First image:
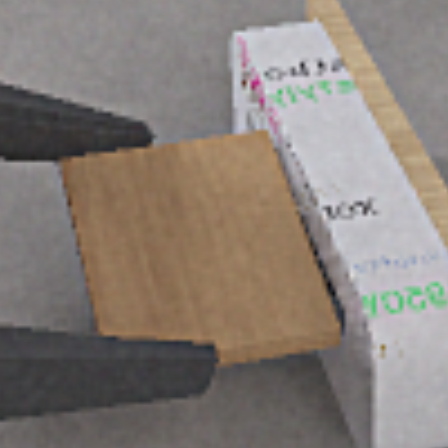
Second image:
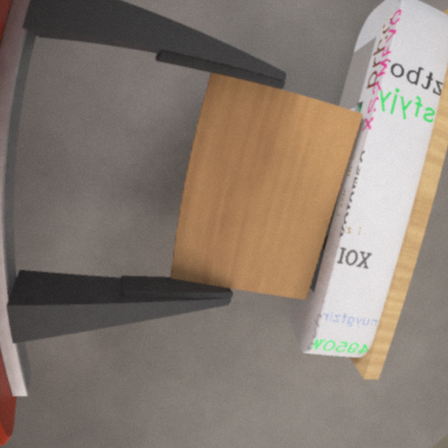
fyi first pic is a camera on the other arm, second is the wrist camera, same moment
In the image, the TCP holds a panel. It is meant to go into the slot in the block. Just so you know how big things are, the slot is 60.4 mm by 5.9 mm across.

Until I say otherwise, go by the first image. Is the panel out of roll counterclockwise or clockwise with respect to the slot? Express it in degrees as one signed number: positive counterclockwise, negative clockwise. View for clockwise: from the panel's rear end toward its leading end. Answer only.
-8
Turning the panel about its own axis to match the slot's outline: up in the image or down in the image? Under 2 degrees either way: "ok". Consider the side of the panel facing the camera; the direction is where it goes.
Up
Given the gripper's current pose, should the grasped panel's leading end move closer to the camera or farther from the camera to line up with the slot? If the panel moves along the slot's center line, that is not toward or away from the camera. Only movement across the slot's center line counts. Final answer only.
Farther
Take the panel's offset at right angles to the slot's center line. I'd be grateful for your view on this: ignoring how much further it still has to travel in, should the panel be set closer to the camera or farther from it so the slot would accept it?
farther
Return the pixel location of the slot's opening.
(304, 234)
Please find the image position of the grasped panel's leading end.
(302, 231)
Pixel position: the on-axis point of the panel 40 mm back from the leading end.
(96, 263)
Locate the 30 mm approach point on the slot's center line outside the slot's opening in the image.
(154, 258)
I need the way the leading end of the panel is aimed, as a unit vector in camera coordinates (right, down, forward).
[0.97, -0.17, 0.19]
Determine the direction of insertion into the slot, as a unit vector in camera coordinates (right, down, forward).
[0.97, -0.17, 0.19]
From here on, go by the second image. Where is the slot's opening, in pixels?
(335, 196)
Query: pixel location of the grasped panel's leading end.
(331, 210)
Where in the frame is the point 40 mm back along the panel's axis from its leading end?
(195, 180)
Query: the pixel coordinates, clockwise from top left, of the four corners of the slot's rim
(356, 103), (363, 101), (314, 293), (309, 286)
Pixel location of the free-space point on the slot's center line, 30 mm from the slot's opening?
(237, 174)
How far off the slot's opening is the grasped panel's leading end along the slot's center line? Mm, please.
1.3 mm
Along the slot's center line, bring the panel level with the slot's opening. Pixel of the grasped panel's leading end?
(335, 210)
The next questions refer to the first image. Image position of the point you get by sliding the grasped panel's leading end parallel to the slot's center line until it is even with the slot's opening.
(309, 230)
